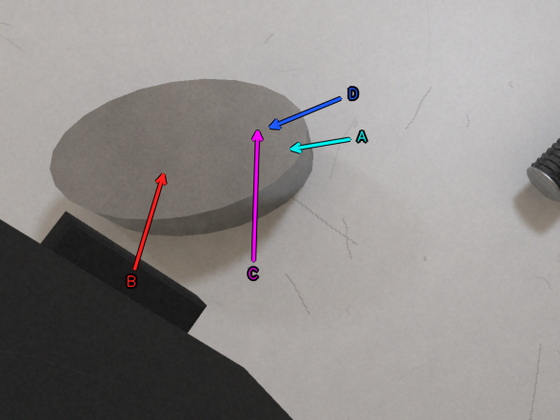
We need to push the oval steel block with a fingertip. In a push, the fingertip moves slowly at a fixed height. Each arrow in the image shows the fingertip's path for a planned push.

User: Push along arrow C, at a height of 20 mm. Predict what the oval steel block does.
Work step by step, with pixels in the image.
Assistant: The push goes from [253, 260] to [257, 131].
In the image, it goes mostly up.
The center of mass is at [191, 161].
The push's line passes right of the center of mass.
Pushing up, right of the center of mass, turns it counterclockwise.
Answer: It slides, and turns counterclockwise by about 35° (seen from above).
